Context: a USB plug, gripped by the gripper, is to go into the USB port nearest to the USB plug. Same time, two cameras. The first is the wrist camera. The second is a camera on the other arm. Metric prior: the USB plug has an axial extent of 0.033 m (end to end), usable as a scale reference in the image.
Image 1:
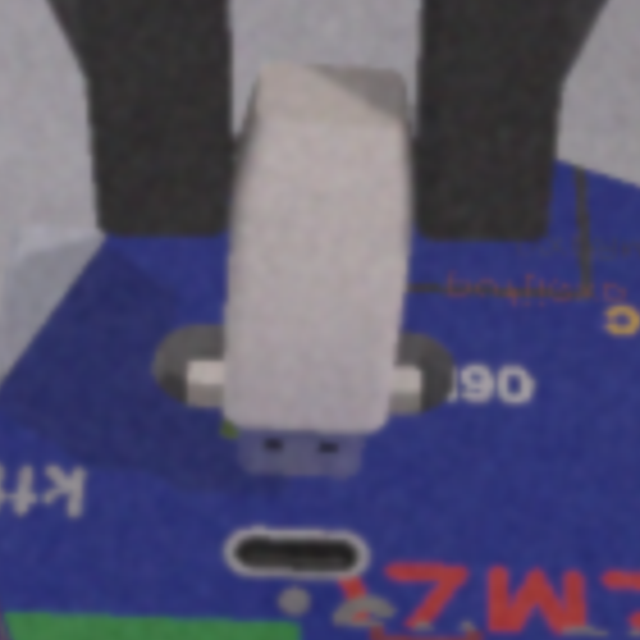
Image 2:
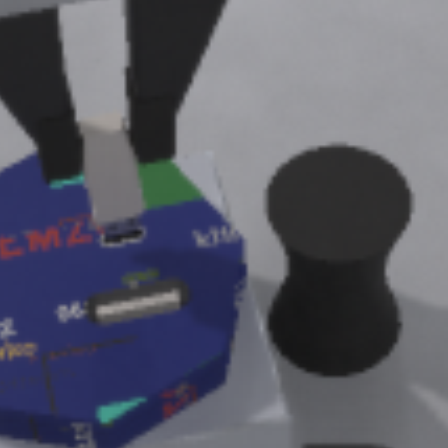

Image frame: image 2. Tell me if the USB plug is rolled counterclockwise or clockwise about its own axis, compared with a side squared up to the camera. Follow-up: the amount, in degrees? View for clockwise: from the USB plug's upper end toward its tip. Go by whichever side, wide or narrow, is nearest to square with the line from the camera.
Can't tell exactly from this view: somewhere between 19° clockwise and 13° counterclockwise. A closer look or another angle would help.
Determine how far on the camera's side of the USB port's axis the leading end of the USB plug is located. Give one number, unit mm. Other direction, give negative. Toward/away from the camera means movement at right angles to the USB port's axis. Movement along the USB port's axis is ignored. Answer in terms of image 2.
3.0
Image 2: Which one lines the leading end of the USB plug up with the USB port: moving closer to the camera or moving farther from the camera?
farther
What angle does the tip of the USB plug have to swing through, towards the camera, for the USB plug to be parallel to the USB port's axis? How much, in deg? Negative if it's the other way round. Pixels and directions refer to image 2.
-1
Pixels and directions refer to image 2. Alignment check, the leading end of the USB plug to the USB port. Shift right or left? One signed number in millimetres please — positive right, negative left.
-0.3
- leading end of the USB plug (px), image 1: (298, 462)
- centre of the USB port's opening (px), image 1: (296, 554)
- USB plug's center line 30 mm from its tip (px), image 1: (327, 137)
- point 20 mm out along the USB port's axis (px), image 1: (302, 357)
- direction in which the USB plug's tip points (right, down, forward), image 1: [-0.08, 0.61, 0.79]
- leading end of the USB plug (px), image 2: (122, 229)
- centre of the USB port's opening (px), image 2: (122, 236)
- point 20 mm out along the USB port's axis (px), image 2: (113, 177)
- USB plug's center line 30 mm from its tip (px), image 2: (102, 135)
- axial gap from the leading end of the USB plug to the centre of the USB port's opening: 6.2 mm
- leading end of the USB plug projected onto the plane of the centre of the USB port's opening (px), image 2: (125, 247)
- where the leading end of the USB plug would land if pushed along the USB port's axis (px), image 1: (297, 520)
